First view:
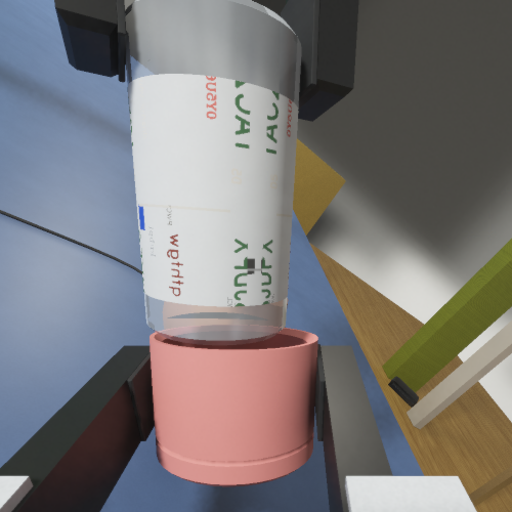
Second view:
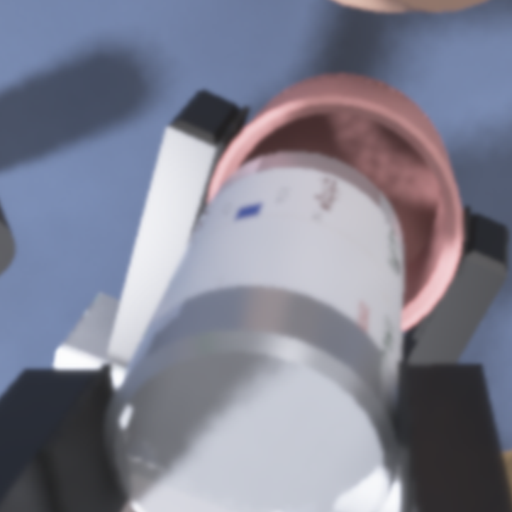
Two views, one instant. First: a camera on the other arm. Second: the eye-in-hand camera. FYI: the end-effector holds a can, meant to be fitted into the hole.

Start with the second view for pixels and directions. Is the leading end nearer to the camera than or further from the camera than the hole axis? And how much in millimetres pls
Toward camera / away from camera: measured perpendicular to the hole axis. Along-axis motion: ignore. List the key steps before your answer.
The second view: leading end at [303, 247], hole at [334, 230]
The first view: leading end at [218, 326], hole at [236, 335]
Let g be the gap along the axis, d the offset away from the second view's camera, and s the offset to the right in the second view
s ≈ -5.5 mm
In the second view it looks 4.8 mm out along the axis: 0.27 g + 0.96 d + 0.05 s = 4.8
In the first view it looks 2.6 mm out along the axis: 0.99 g - 0.15 d = 2.6
Solving: g = 3.3 mm, d = 4.4 mm
Answer: 4.4 mm further
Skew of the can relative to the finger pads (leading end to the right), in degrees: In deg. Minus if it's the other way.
1
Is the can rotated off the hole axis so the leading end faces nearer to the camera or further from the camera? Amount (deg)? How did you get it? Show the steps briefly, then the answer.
Leading end at [303, 247]
50 mm back along its center line: [271, 378]
If it were straight, that would be at [275, 339]
The difference has a component of 39.9 px further from the camera
At about 5.75 px/mm, that's 39.9 / 5.75 = 6.9 mm
Its rear end leans asin(6.9 / 50) = 8° that way, so its leading end points nearer to the camera
Answer: 8 degrees nearer
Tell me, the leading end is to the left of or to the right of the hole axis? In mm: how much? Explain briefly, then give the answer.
Leading end at [303, 247], hole at [334, 230]
Gap along the axis ≈ 3.3 mm
Pushed straight in, it lands at [304, 243]
Its miss has a component of 26.4 px to the left
Scale that way ≈ 4.84 px/mm
Offset = 26.4 / 4.84 = 5.5 mm
Answer: 5.5 mm left
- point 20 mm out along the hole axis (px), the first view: [236, 271]
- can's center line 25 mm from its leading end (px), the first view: [217, 241]
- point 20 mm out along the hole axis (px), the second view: [329, 259]
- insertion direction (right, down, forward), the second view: [0.00, -0.45, 0.89]
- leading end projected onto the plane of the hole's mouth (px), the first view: [218, 336]
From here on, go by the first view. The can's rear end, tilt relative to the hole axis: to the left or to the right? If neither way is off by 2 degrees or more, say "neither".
neither
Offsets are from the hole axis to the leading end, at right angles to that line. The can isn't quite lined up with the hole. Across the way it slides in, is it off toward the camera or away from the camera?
toward
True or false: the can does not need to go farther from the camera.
False
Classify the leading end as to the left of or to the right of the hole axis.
left
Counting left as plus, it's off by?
5.6 mm
